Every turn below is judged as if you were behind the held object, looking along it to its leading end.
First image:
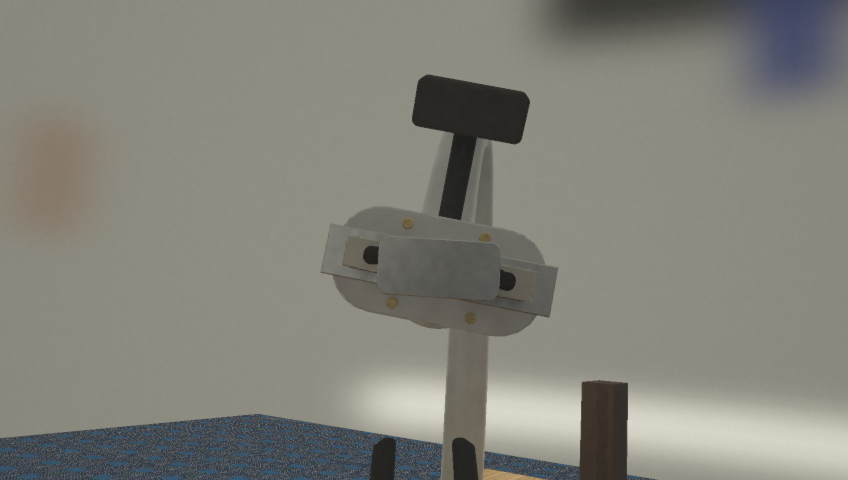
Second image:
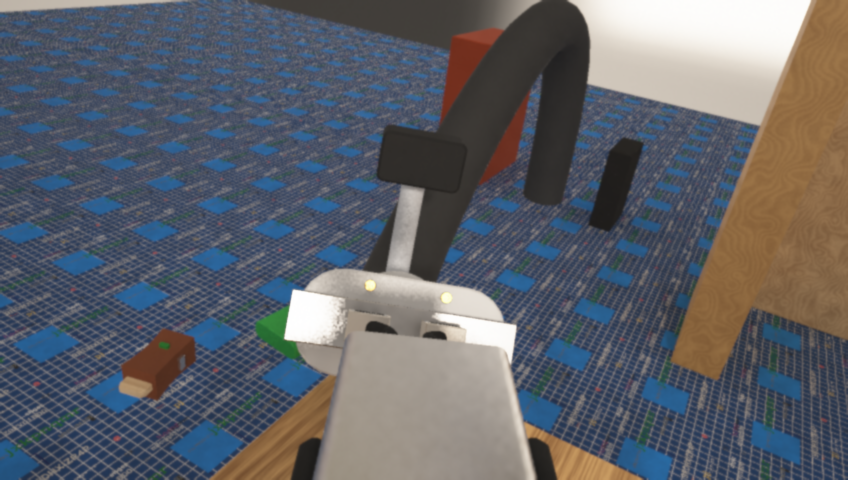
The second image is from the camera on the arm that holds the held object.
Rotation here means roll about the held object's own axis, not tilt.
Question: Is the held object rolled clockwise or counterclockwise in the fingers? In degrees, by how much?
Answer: Clockwise, 7.2 degrees

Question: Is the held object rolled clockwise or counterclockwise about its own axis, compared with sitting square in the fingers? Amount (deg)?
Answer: Clockwise, 7.2 degrees
